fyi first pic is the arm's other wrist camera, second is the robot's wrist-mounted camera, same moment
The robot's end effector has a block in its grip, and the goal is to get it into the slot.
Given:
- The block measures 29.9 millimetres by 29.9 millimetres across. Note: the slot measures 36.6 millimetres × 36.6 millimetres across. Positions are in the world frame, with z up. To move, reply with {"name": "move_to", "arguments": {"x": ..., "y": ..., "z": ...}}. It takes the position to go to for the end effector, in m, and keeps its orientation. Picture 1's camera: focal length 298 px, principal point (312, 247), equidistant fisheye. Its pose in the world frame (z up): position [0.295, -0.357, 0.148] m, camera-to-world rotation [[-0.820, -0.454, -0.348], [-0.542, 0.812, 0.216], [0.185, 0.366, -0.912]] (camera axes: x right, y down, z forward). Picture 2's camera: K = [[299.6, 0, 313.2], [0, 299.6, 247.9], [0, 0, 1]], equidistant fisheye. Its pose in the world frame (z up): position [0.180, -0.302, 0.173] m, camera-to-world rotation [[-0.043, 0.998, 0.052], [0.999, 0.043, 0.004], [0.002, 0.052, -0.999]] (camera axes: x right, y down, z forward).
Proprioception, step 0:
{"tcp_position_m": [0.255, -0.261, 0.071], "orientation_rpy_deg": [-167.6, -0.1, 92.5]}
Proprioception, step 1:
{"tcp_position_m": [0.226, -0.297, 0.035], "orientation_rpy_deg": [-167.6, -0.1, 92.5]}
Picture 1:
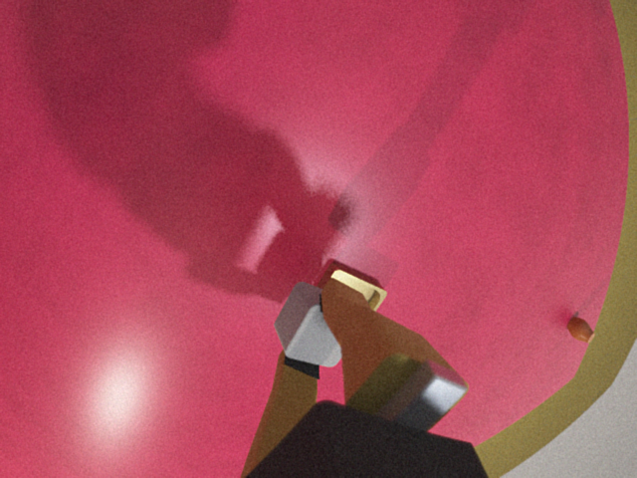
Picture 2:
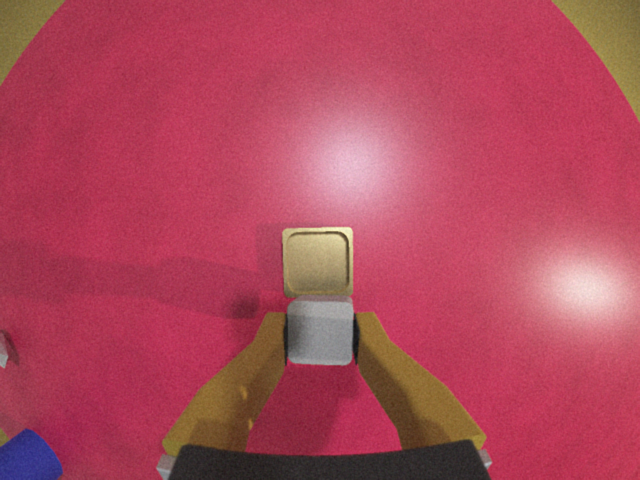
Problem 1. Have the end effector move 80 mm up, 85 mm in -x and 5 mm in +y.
{"name": "move_to", "arguments": {"x": 0.141, "y": -0.292, "z": 0.115}}
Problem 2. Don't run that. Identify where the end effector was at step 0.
[0.255, -0.261, 0.071]
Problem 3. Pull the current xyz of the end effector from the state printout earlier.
[0.226, -0.297, 0.035]
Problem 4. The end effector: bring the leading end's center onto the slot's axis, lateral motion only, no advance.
{"name": "move_to", "arguments": {"x": 0.196, "y": -0.301, "z": 0.035}}
